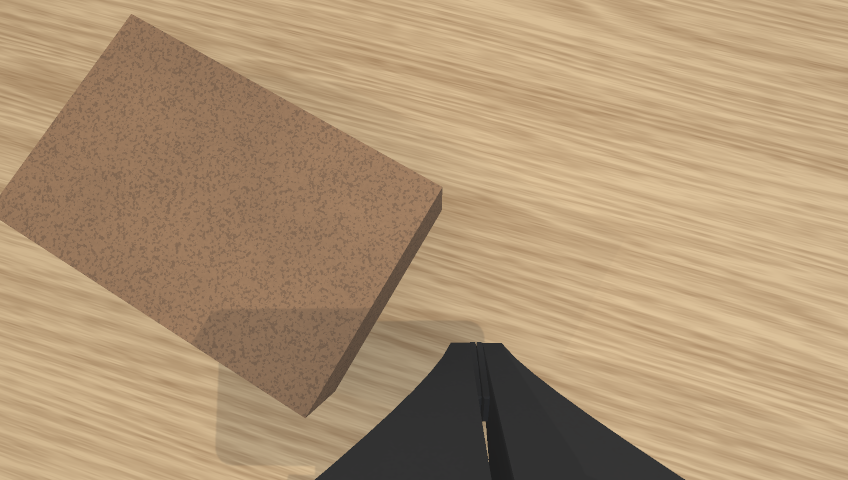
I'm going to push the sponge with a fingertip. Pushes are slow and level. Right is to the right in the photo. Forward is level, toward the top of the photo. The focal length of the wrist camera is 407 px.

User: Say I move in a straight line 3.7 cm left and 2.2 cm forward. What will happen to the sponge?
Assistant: It slides along with almost no turn.

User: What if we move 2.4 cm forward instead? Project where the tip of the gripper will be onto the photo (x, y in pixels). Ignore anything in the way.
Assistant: [473, 264]

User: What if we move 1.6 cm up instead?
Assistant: [481, 361]

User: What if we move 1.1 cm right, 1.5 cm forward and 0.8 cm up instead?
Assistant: [518, 297]
